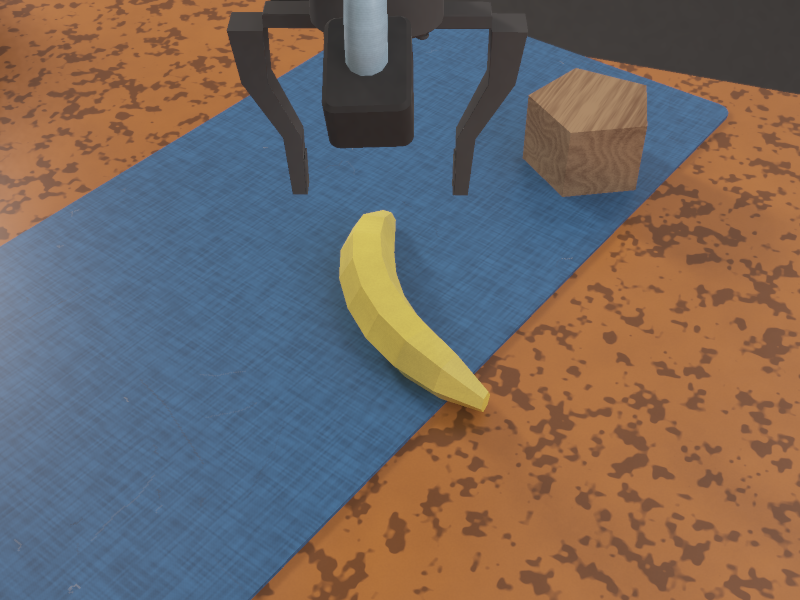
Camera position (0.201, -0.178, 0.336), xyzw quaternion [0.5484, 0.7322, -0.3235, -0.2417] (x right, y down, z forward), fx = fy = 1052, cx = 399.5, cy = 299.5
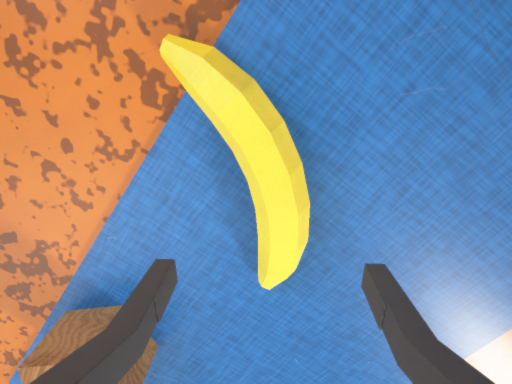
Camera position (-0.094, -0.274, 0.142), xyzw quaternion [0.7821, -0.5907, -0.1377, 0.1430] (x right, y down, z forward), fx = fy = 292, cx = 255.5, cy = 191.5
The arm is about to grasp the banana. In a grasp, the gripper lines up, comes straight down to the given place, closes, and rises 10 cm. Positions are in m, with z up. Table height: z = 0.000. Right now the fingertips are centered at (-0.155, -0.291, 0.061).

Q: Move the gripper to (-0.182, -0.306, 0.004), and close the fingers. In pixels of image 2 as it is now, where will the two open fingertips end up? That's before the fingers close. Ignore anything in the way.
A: (225, 250) and (339, 252)

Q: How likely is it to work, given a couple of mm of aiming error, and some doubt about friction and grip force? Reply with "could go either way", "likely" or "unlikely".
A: likely

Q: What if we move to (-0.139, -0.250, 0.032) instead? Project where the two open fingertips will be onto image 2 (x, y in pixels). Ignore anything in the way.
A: (105, 170) and (260, 172)

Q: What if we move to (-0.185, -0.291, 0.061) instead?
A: (163, 332) and (329, 338)

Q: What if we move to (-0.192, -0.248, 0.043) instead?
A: (78, 286) and (220, 290)
